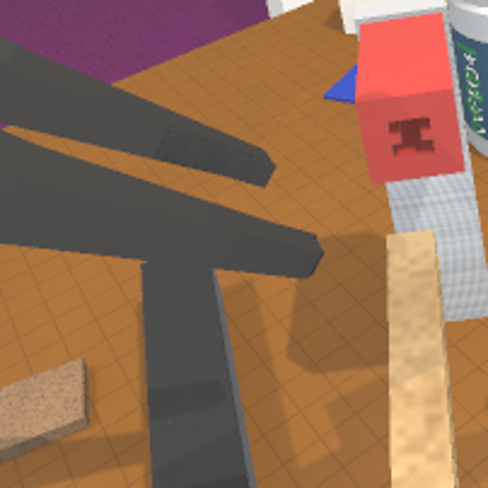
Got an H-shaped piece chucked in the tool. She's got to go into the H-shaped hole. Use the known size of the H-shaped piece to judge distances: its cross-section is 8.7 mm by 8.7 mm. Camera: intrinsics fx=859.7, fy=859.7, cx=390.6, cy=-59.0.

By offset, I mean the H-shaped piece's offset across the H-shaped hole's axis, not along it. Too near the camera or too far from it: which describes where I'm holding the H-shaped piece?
Too near the camera.

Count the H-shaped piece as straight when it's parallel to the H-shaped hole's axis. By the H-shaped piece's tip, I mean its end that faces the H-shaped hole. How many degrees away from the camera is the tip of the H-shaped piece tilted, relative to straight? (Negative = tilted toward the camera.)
-6°

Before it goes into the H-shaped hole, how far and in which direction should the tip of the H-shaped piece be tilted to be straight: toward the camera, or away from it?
6° away from the camera
